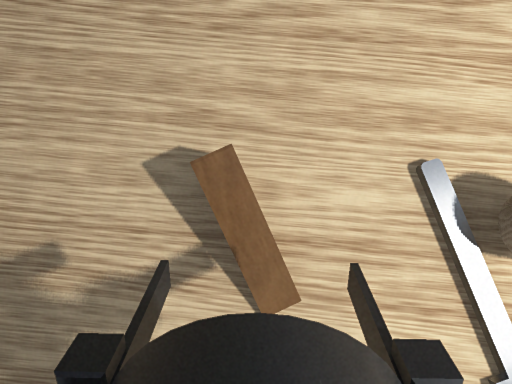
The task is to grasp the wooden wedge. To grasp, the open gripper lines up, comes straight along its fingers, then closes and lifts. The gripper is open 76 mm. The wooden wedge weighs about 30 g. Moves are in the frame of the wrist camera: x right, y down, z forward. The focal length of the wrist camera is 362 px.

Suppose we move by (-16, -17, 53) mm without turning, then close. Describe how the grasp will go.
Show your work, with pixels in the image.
Open fingertips: (164, 222) and (296, 224)
Their height above the table: 23 mm
Way in: clear.
The fingers overlap it by 3 mm from their tips.
They meet a corner or a slope.
That's too steep for friction to hold.
Answer: It slips out as the fingers close.

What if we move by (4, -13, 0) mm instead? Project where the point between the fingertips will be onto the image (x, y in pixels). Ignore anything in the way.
(268, 242)

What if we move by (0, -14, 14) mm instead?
(258, 236)

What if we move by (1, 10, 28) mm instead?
(260, 281)

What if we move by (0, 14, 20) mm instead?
(258, 292)

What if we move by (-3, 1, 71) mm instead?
(252, 249)

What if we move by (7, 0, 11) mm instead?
(275, 267)

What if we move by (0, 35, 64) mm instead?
(258, 307)
